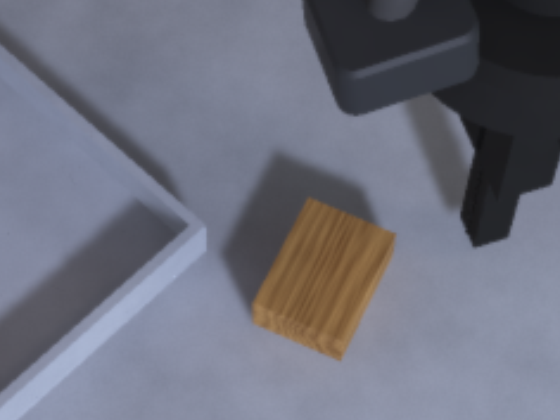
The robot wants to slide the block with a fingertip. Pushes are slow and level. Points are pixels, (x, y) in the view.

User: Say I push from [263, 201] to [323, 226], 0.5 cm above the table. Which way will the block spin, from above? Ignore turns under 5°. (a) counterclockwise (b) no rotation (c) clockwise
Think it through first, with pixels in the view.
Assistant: In the view, it goes mostly right.
The center of mass is at [324, 278]. Projected to the push's height, it's at [323, 283].
The push's line passes above the center of mass.
Pushing right, above the center of mass, turns it clockwise.
Answer: c
